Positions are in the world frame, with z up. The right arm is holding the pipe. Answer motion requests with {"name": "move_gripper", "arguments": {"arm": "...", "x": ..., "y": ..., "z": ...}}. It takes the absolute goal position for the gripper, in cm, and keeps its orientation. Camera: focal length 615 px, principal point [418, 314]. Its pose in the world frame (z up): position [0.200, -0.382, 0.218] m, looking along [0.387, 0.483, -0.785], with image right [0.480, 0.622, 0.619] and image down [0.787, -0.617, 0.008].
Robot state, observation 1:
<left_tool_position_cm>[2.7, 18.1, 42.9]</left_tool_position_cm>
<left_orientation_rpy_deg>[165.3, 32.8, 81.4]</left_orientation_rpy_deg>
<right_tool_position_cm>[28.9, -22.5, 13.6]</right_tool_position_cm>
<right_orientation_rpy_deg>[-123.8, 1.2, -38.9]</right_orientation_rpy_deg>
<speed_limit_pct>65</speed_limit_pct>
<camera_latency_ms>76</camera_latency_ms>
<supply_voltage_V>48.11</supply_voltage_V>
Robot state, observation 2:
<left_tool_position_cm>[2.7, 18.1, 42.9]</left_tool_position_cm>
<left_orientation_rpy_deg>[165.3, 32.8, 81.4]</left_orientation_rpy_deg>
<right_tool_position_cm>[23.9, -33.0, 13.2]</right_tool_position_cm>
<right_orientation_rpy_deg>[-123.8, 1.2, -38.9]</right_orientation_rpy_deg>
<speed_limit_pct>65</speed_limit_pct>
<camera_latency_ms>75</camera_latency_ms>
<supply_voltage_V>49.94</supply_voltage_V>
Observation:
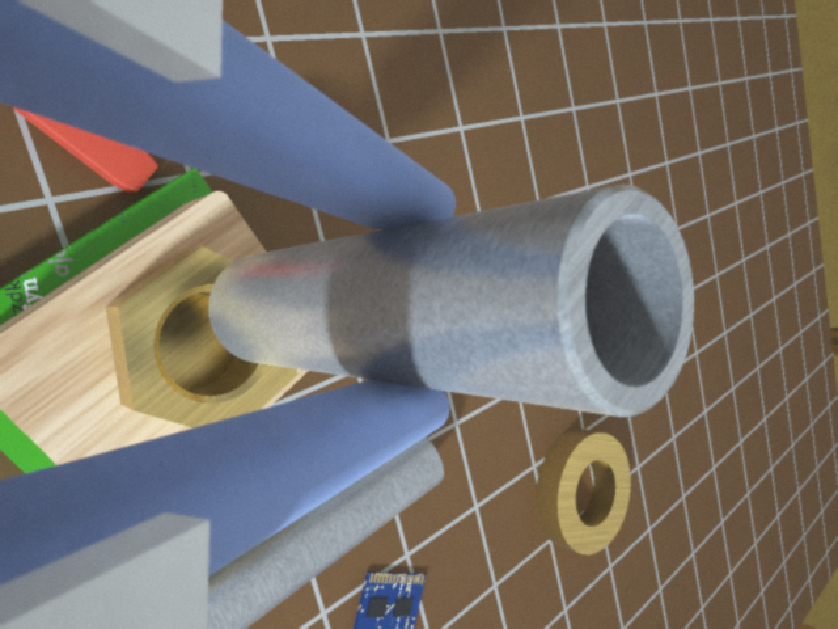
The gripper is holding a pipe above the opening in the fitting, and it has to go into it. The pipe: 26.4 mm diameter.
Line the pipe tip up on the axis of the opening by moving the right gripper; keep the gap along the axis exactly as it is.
{"name": "move_gripper", "arguments": {"arm": "right", "x": 24.2, "y": -34.1, "z": 13.2}}
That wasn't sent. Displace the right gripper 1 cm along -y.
{"name": "move_gripper", "arguments": {"arm": "right", "x": 23.9, "y": -34.0, "z": 13.2}}
